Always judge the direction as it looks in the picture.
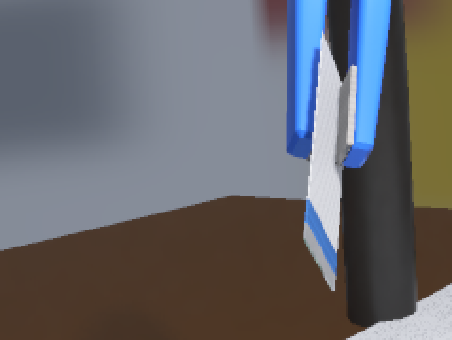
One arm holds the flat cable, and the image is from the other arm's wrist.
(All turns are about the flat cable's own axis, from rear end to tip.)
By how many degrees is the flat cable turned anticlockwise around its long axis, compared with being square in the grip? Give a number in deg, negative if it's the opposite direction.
28
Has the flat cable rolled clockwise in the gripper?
No
